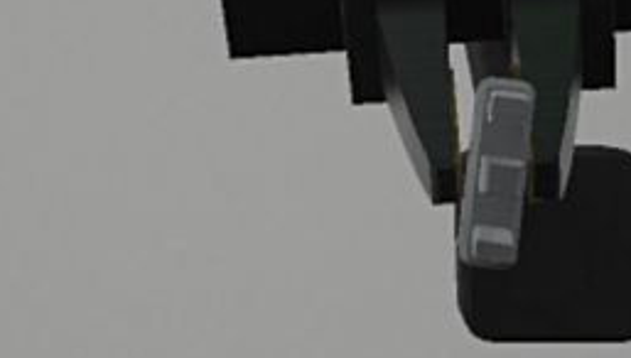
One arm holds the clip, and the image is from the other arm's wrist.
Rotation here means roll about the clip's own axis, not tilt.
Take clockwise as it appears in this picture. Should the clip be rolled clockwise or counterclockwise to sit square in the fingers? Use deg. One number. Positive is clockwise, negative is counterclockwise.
-10.9
